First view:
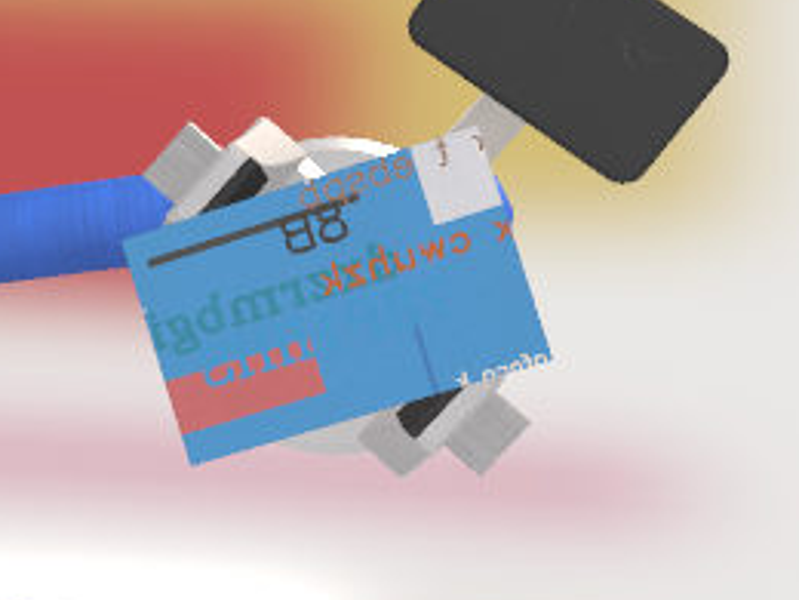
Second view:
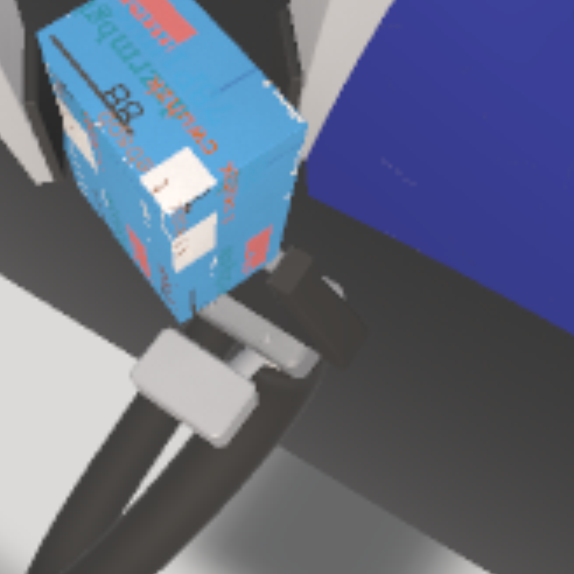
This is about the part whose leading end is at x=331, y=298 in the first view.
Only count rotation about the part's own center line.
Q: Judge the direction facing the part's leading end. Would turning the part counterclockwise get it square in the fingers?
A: yes

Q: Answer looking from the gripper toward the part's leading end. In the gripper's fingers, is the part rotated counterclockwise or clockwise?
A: counterclockwise
